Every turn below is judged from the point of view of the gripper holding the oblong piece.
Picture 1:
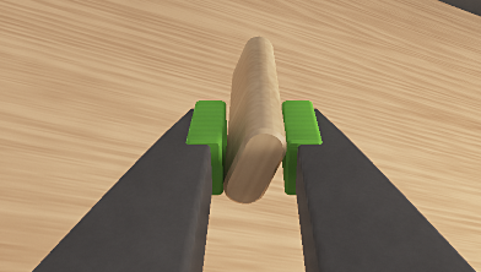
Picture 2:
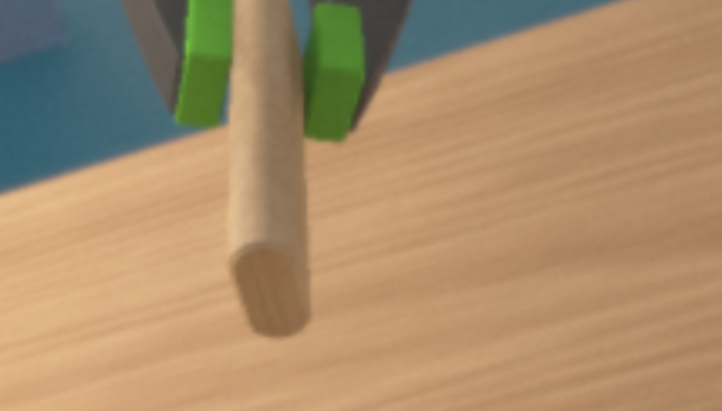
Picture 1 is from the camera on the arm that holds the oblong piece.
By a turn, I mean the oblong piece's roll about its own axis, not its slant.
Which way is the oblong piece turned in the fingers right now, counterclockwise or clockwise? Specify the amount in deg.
Clockwise, 23 degrees
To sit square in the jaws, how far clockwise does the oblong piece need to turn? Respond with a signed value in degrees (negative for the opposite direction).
-23
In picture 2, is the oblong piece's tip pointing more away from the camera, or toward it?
Toward
